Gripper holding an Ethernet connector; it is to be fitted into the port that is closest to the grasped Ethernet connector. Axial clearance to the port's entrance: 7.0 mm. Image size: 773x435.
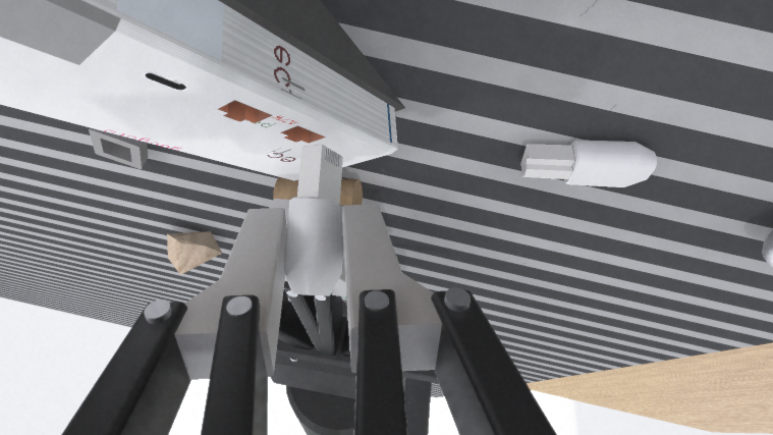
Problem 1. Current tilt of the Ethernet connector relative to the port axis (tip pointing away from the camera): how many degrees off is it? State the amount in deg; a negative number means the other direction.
-1.8
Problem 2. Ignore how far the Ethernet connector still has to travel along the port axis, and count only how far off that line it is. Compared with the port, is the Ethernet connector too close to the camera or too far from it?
Too close
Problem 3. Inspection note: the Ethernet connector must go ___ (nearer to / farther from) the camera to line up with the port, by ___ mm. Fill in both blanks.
Farther from, 5 mm
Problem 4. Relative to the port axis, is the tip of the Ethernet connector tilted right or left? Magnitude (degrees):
right, 6.1 degrees
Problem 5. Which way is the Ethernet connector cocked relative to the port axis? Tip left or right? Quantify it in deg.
right, 6.1 degrees
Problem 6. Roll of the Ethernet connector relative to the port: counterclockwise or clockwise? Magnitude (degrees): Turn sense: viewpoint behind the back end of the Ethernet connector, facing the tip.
clockwise, 9.5 degrees
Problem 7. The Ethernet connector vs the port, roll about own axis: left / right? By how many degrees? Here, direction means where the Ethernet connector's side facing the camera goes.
right, 9.5 degrees
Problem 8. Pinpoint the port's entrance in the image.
(303, 134)
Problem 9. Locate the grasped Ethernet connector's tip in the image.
(323, 151)
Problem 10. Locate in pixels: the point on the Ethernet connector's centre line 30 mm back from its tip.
(314, 258)
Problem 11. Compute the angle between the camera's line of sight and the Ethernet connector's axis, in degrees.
72.0 degrees
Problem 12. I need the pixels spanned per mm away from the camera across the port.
1.3
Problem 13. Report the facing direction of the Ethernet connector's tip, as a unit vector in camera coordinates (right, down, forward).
[0.07, -0.97, 0.24]
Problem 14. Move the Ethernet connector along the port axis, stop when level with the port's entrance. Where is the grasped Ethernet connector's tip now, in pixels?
(322, 128)
